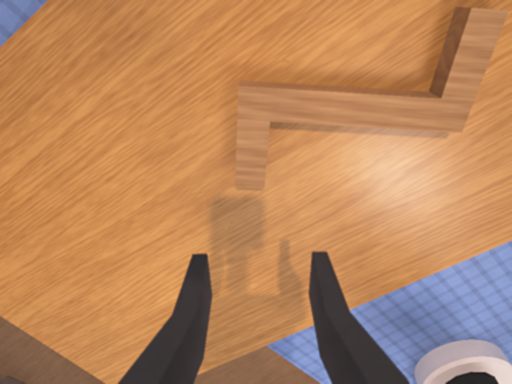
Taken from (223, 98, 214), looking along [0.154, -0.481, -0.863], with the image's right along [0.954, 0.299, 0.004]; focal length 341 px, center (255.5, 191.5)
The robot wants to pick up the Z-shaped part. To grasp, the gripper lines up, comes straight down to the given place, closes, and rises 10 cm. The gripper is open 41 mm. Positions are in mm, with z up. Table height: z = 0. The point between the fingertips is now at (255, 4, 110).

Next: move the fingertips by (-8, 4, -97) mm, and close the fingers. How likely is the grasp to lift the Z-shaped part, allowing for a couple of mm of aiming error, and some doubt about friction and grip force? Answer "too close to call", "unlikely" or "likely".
too close to call
